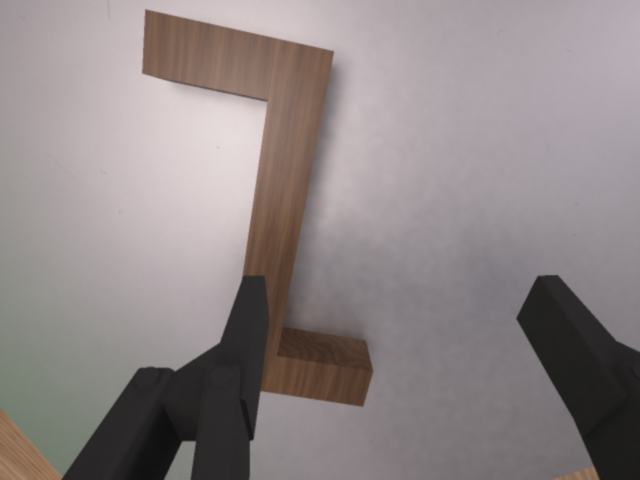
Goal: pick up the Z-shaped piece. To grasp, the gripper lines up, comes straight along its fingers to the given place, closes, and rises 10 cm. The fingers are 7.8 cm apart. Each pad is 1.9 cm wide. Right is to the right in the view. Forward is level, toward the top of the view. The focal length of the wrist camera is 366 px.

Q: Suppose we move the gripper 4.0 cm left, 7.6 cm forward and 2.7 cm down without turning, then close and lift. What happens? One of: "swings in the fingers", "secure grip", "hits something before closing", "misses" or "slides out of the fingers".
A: misses

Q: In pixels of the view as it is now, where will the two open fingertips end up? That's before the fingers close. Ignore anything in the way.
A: [136, 33] and [390, 35]

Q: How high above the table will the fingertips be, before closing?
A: 4.1 cm
